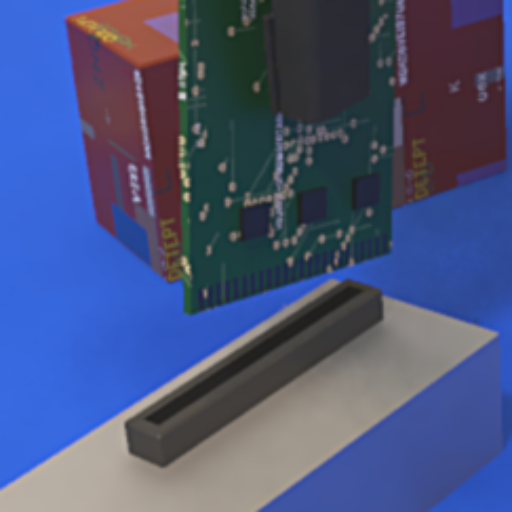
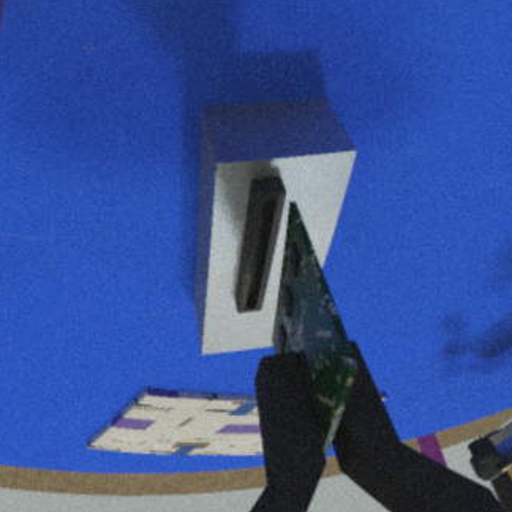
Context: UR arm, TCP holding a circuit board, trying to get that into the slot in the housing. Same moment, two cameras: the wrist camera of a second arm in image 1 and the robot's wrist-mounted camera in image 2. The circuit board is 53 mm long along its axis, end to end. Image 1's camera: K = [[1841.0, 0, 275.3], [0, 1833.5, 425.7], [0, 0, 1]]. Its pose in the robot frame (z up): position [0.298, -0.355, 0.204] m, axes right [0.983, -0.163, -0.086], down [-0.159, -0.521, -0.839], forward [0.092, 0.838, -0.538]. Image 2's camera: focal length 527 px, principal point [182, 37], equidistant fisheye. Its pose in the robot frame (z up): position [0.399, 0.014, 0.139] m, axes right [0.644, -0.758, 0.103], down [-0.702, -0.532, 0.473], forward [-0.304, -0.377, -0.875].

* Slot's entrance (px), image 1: [259, 351]
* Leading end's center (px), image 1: [293, 282]
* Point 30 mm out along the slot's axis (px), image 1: [241, 189]
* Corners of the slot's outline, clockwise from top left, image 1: [142, 419], [349, 285], [364, 290], [158, 425]
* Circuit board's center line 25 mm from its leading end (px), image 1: [293, 132]
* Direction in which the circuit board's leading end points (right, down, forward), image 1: [0.00, 0.94, 0.34]
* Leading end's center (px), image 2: [282, 278]
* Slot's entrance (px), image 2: [259, 261]
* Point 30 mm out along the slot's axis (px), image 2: [283, 350]
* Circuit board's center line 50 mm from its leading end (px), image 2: [325, 433]
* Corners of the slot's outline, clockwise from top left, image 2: [263, 200], [277, 198], [255, 308], [244, 309]
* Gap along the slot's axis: 11.2 mm
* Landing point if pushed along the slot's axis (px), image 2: [273, 246]
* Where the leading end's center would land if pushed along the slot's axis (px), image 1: [298, 340]
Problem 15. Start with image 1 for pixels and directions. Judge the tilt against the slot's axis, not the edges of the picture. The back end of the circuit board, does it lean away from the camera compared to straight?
Yes
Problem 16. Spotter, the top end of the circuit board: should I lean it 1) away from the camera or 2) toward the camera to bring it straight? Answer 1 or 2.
2
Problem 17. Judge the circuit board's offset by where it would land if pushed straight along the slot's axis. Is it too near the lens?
No
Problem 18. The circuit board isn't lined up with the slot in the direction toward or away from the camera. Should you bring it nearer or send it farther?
Nearer
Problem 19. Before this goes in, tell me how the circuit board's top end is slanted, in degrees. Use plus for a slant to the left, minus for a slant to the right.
-5.4°
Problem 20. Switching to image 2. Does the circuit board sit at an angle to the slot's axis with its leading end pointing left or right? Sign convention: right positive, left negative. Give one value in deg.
0.8
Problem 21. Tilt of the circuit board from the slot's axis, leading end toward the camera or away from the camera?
Away
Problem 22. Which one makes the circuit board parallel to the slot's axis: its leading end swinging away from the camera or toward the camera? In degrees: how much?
Toward, 13.4 degrees
